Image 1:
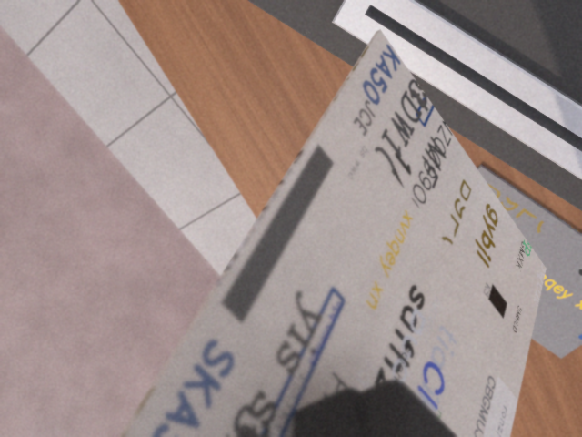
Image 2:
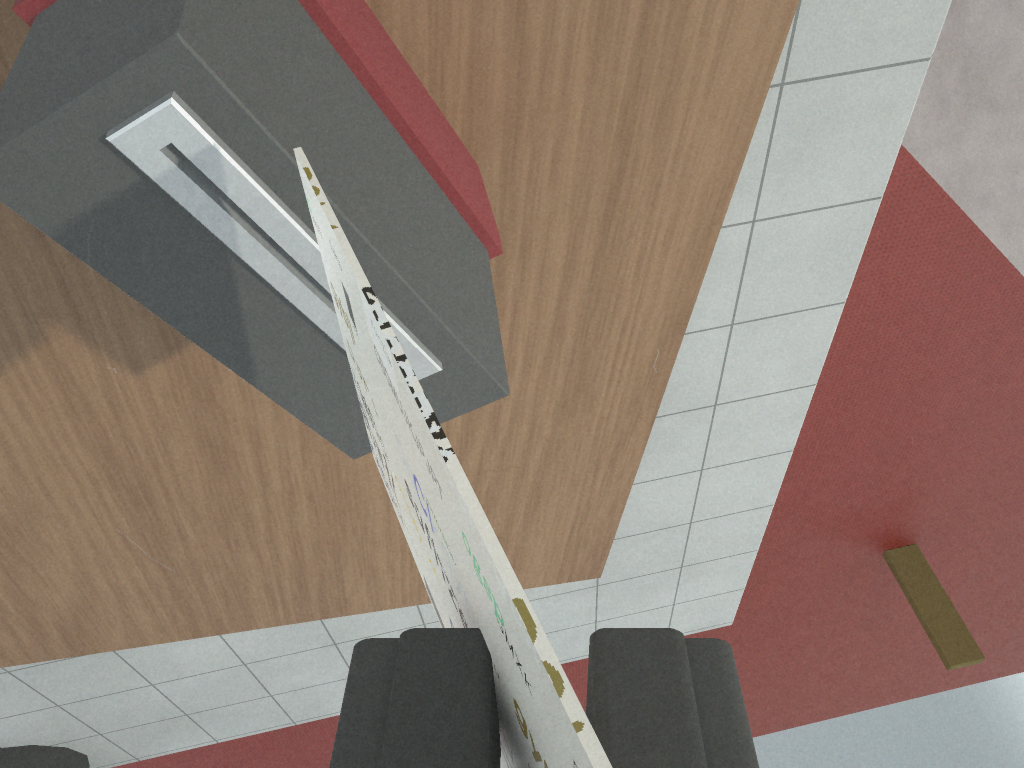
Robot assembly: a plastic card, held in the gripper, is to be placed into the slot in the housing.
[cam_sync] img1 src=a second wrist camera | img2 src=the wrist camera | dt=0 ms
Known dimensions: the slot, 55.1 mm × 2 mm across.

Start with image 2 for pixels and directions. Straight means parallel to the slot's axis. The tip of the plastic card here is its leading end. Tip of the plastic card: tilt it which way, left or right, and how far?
14° to the right
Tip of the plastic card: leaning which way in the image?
Left
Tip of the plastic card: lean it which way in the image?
Right
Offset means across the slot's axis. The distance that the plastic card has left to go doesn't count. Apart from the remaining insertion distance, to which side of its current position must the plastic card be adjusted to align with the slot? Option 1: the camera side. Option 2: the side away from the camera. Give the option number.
2
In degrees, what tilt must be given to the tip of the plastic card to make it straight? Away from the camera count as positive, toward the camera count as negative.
-12°
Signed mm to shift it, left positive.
5.8 mm
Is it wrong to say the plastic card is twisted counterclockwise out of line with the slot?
Yes
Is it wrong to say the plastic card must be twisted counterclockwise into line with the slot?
No
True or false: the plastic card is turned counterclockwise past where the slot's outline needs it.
False
